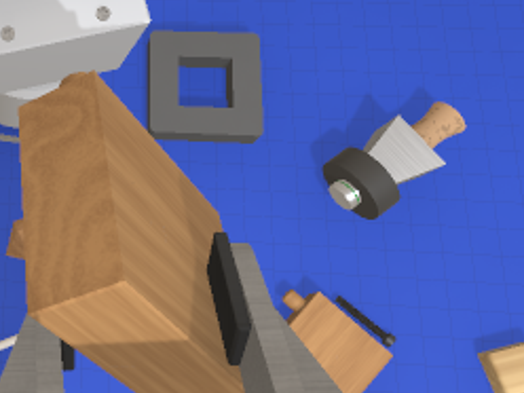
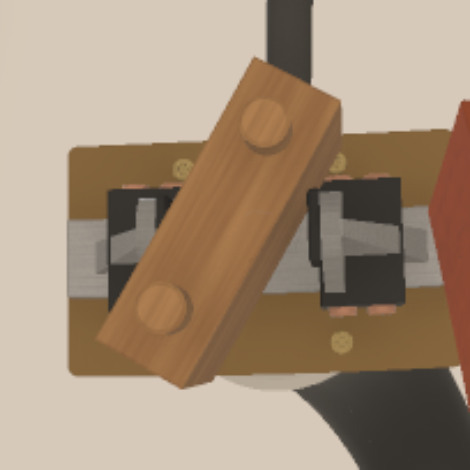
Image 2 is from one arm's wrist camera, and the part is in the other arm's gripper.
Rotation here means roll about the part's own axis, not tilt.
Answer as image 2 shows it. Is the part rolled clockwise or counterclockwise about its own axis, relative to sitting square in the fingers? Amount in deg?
clockwise, 31 deg
